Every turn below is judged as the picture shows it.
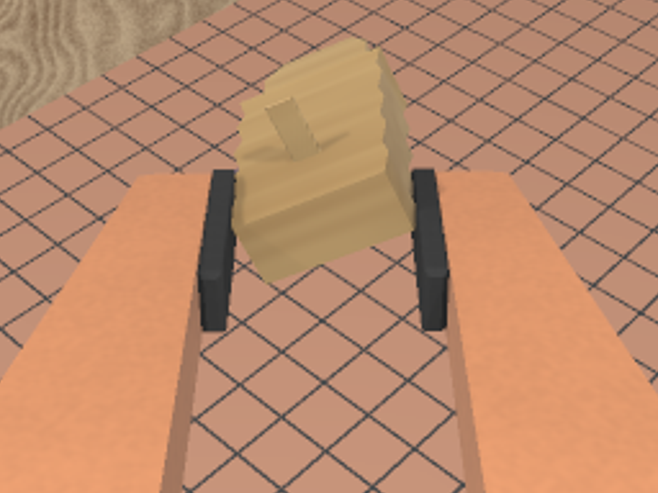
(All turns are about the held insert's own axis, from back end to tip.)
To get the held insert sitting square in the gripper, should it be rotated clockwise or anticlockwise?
clockwise
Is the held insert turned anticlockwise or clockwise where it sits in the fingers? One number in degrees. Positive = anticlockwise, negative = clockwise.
24
